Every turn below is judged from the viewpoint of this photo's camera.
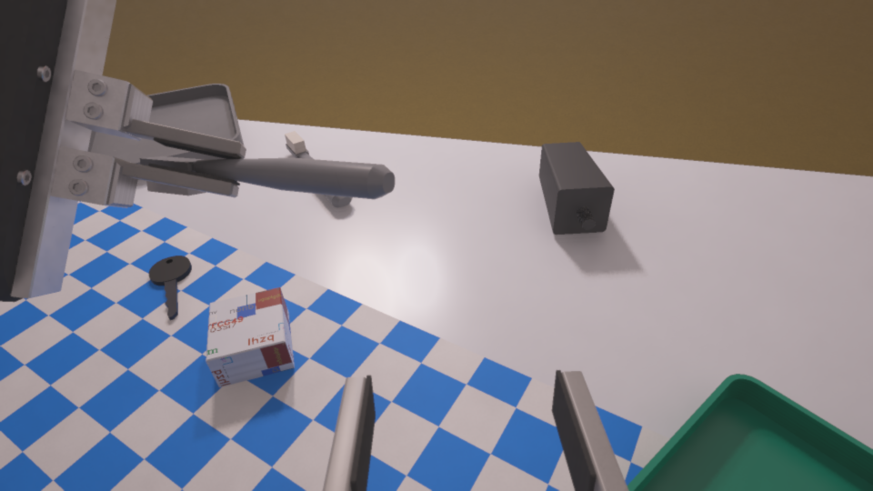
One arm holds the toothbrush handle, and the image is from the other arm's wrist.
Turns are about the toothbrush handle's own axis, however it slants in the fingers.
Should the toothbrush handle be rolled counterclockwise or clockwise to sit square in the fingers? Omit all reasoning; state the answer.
clockwise
